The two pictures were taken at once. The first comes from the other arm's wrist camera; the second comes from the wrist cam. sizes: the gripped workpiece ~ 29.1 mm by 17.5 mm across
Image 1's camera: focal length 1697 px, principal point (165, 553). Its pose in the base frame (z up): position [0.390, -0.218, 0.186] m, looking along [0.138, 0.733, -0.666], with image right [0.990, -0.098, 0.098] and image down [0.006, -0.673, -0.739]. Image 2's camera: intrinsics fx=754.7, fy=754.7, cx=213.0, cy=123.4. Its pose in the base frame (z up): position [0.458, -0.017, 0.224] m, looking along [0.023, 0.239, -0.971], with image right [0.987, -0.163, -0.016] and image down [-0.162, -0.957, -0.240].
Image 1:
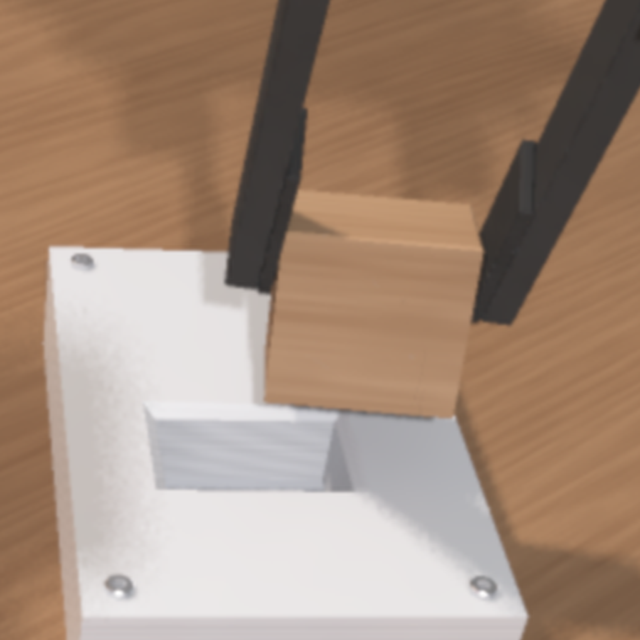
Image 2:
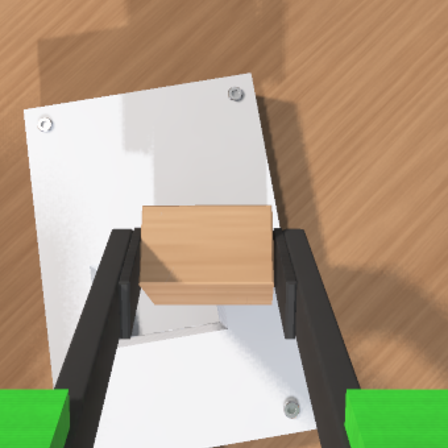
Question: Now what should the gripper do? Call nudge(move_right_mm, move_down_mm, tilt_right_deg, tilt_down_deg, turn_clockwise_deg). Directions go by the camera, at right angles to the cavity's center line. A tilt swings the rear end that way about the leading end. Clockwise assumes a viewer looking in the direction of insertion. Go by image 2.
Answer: nudge(-14.7, 6.4, 2, 9, -10)

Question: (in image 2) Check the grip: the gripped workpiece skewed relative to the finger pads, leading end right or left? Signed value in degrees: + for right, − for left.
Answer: 4
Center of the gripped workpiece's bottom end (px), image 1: (355, 385)
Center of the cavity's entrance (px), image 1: (254, 446)
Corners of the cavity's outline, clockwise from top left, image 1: (156, 409), (336, 412), (356, 484), (167, 481)
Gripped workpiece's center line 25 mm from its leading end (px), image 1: (377, 237)
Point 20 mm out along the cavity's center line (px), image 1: (272, 342)
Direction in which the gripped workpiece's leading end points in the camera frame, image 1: [-0.07, 0.84, 0.54]
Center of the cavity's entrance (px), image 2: (158, 296)
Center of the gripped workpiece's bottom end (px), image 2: (213, 270)
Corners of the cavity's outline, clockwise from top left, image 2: (97, 271), (208, 252), (219, 322), (106, 341)
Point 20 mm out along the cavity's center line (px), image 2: (150, 295)
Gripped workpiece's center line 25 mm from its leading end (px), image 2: (207, 246)
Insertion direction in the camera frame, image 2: [0.02, 0.24, 0.97]
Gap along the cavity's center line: 0.9 cm
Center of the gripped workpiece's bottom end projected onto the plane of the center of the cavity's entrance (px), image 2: (214, 271)
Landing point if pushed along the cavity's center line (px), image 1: (345, 432)

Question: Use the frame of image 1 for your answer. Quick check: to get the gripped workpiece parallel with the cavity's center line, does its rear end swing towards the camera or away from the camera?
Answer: Towards

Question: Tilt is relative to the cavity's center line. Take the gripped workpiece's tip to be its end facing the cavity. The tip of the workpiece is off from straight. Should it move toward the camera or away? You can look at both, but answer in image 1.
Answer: away
